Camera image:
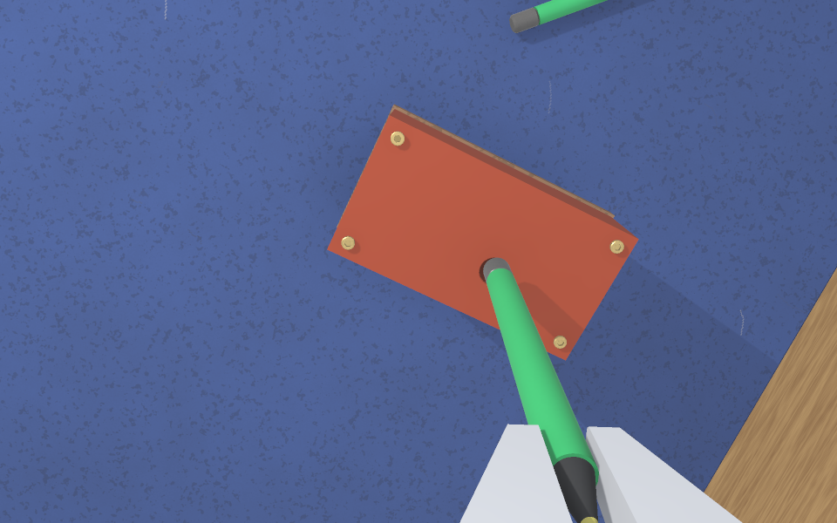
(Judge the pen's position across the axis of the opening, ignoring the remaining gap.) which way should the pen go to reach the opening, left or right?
left
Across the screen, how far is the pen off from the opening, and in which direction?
1.0 mm to the right
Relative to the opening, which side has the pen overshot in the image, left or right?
Right
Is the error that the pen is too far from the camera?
No
